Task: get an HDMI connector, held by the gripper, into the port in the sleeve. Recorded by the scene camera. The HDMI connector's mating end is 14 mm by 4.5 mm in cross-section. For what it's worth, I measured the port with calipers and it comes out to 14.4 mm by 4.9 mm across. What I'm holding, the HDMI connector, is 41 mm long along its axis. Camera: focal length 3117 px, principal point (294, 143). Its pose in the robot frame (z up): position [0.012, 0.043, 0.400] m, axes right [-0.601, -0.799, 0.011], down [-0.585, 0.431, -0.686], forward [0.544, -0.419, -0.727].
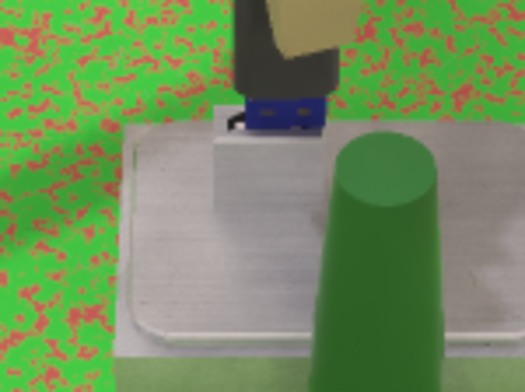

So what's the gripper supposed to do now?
Swing the HDMI connector's back end 5.9° away from the camera, pivoting on its tip. Move the HDMI connector 3 mm left. Then slide it straight in.

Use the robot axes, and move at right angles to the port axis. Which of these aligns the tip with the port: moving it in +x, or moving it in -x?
+x

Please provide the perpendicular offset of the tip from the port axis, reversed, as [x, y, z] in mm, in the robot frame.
[1.8, 2.1, 0.0]

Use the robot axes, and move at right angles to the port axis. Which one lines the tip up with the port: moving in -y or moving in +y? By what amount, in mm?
+y, 2 mm

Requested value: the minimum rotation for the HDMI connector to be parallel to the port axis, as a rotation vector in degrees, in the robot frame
[3, 5, 0]

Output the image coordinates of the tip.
(284, 120)

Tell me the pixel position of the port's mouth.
(268, 121)

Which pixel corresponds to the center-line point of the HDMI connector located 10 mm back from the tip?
(285, 79)

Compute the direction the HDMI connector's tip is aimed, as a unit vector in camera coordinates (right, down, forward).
[-0.01, 0.69, 0.72]

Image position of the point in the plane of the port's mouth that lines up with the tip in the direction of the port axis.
(284, 122)

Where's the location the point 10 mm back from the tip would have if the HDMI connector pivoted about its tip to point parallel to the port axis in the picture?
(285, 75)
